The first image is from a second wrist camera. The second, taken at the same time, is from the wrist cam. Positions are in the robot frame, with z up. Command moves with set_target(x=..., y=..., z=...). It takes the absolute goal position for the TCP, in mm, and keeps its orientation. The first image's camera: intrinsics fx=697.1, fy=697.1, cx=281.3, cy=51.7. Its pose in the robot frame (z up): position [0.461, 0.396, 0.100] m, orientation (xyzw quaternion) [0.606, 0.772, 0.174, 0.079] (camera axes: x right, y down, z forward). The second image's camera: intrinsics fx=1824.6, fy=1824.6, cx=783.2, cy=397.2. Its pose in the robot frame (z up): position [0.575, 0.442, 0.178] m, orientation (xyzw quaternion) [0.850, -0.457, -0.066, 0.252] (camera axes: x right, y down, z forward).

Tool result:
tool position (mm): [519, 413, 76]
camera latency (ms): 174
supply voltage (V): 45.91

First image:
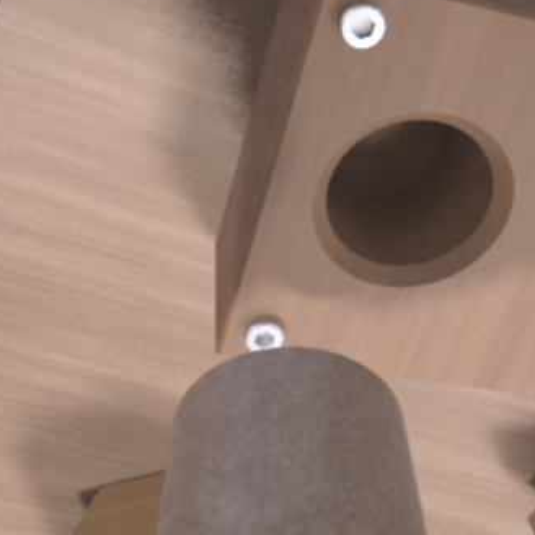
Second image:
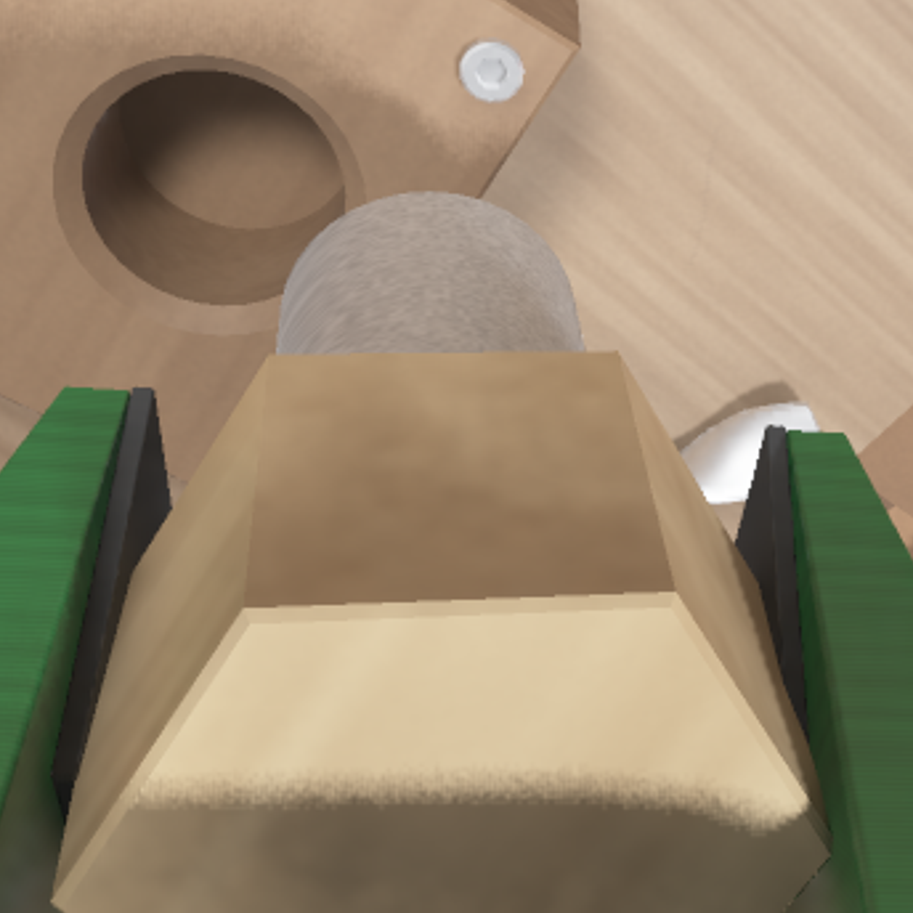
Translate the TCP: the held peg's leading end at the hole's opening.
set_target(x=507, y=429, z=50)
